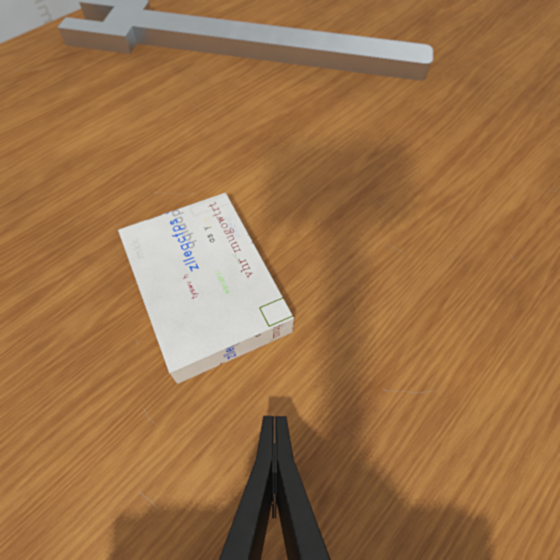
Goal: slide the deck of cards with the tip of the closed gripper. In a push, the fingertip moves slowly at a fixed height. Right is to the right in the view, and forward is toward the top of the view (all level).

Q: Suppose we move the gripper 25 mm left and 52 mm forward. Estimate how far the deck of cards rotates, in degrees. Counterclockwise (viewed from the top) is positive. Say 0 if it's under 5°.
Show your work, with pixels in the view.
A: The push goes from (274, 437) to (223, 324).
In the view, it goes mostly up.
The center of mass is at (203, 280).
The push's line passes through the center of mass.
Pushing up, through the center of mass, slides it with almost no turn.
Answer: 0

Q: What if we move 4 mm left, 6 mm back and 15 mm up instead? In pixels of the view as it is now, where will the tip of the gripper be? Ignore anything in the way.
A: (265, 447)

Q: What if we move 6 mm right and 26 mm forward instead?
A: (288, 376)

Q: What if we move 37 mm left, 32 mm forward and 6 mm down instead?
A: (197, 367)

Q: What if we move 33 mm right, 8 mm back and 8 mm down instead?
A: (349, 460)

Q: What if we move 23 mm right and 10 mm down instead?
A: (326, 440)
